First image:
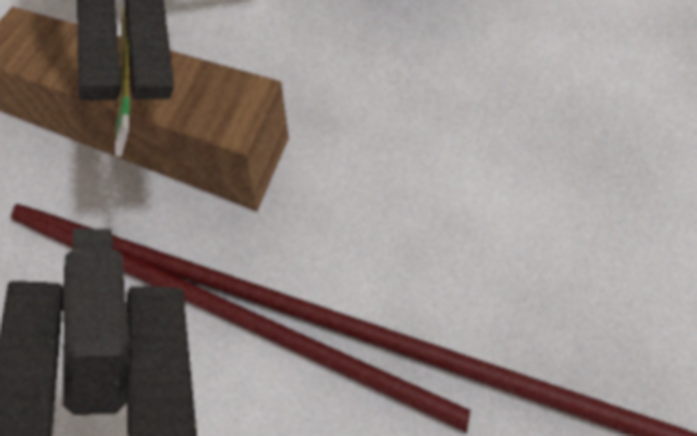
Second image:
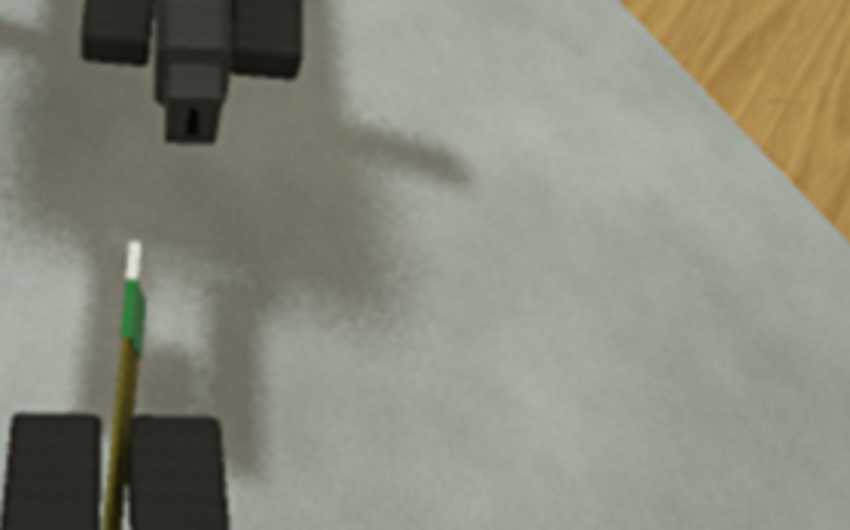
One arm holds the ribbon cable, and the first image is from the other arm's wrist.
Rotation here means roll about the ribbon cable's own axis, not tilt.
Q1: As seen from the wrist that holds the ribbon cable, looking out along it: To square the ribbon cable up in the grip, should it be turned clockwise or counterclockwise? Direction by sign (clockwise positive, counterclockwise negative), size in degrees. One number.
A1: +10
